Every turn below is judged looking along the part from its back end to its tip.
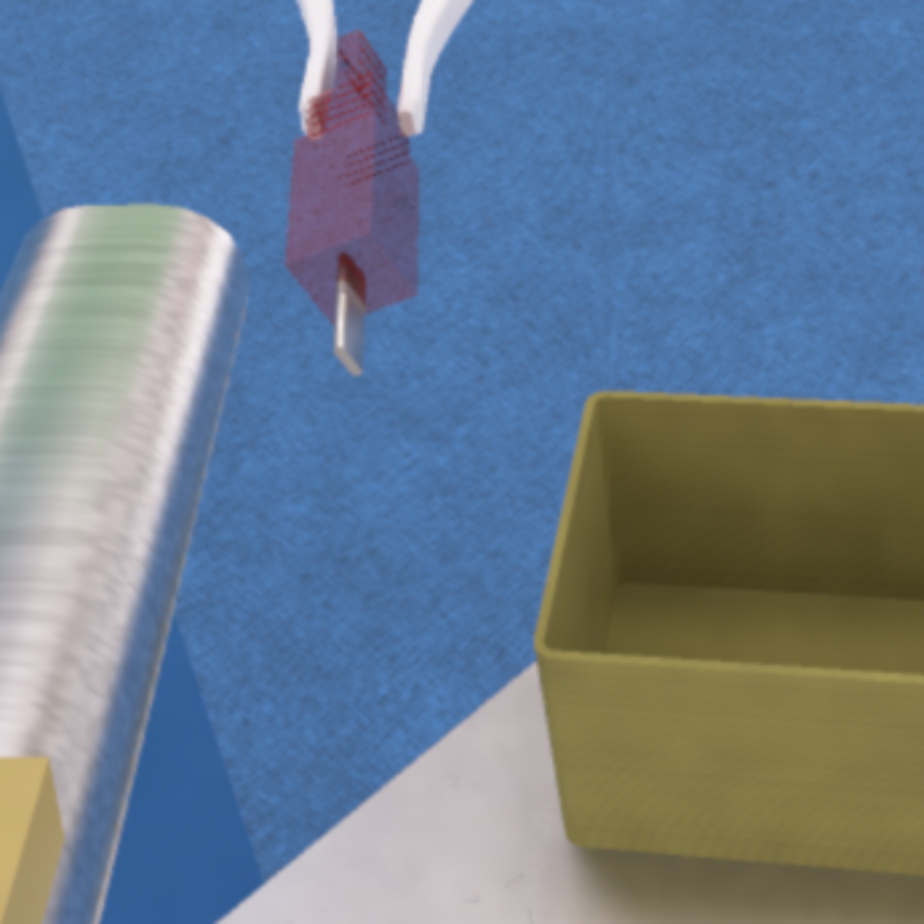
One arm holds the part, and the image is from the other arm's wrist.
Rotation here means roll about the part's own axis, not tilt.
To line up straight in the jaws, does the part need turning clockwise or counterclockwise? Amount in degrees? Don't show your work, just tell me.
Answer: 20° counterclockwise
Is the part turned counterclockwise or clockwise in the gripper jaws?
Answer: clockwise
